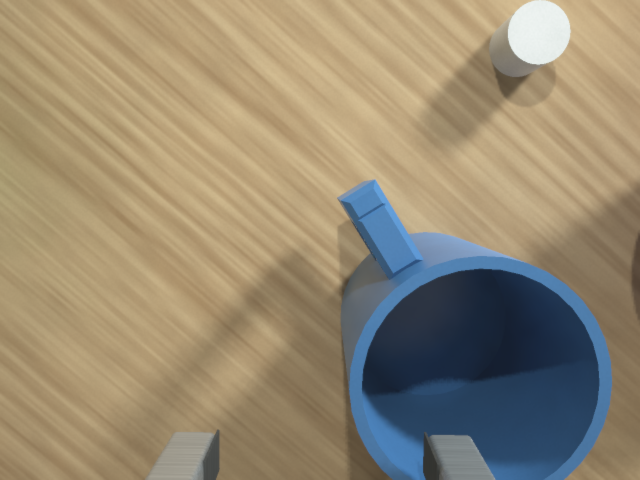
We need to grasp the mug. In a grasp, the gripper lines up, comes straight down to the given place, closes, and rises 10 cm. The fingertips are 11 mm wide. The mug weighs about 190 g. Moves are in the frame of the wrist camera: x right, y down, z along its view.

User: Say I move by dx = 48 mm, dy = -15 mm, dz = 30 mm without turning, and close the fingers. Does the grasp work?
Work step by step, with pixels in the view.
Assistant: Open fingertips: (385, 368) and (554, 370)
Their height above the table: 59 mm
Way in: a finger hits the mug at (598, 384).
Answer: No.

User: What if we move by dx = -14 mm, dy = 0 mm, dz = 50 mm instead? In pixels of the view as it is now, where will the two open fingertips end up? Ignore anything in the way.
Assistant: (206, 396) and (359, 398)

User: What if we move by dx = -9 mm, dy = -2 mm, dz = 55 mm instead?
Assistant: (222, 387) and (370, 388)

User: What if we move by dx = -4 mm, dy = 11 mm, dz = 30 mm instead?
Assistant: (224, 446) and (393, 449)
